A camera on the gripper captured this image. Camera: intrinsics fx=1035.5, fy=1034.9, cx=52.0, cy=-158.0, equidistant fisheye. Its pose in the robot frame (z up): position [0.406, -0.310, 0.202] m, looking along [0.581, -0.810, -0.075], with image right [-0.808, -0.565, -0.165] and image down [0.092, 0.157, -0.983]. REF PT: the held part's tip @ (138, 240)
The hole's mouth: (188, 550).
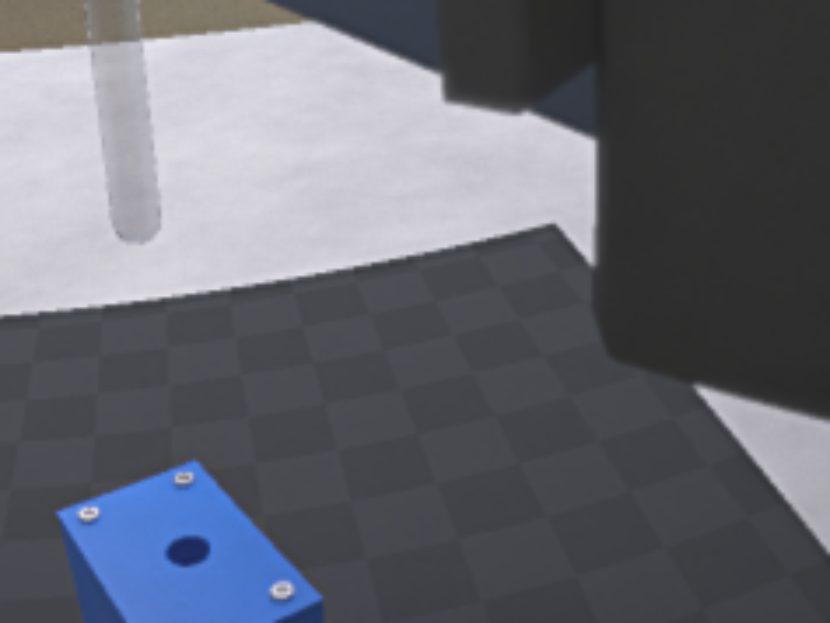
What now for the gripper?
Tilt the held part's tail end 2° to the left and 2° away from the viewer, pivoting on its tip. Then push it straight in.
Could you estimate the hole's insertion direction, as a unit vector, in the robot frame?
[0.00, 0.00, -1.00]
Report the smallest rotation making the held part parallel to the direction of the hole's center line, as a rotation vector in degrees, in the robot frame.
[0, 3, 0]
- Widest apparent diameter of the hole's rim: 45 px
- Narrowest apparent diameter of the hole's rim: 29 px
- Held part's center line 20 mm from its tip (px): (126, 135)
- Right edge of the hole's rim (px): (210, 546)
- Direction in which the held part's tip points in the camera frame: [0.13, 0.99, 0.11]
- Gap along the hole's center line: 75 mm
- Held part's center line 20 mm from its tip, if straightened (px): (121, 134)
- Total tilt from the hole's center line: 3°
